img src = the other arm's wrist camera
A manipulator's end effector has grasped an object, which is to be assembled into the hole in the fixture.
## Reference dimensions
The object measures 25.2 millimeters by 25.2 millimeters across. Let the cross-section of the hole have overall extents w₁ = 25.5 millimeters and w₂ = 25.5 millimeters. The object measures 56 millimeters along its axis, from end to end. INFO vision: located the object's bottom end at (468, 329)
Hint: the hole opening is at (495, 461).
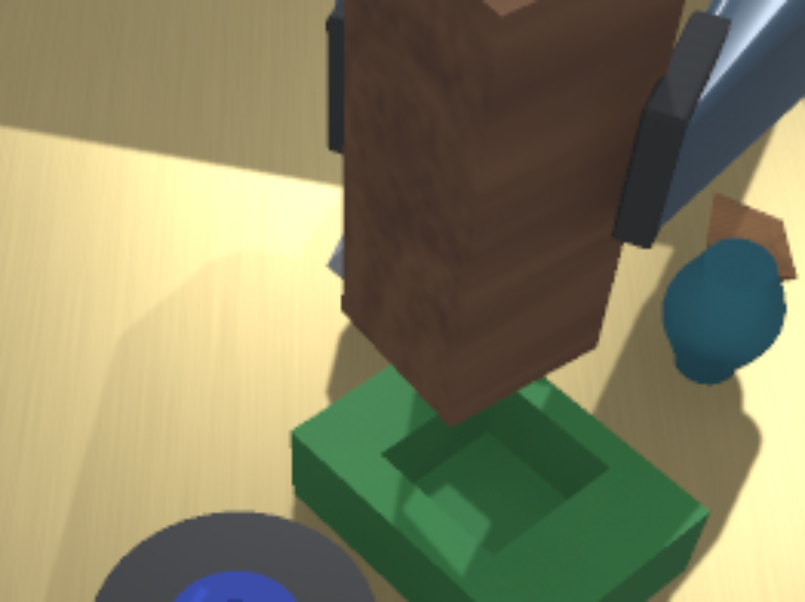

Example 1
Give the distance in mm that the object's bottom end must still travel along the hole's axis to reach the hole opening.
27 mm
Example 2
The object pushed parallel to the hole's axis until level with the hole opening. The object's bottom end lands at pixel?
(452, 455)
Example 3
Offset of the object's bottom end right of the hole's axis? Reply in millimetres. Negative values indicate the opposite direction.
-7
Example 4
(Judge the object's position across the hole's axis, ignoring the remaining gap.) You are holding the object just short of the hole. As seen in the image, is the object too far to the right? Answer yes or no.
No
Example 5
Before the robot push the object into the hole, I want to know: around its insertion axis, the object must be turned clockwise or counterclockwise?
Counterclockwise
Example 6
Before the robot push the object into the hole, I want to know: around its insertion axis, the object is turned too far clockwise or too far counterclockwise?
Too far clockwise
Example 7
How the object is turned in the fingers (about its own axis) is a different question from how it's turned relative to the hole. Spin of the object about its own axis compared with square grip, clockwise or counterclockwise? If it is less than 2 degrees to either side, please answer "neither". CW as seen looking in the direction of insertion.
clockwise
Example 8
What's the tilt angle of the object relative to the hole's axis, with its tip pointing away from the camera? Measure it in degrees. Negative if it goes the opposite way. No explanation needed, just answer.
0
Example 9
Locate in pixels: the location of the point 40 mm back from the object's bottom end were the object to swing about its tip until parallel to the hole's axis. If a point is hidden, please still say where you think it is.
(503, 60)
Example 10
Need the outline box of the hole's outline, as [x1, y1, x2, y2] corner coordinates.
[380, 374, 610, 555]
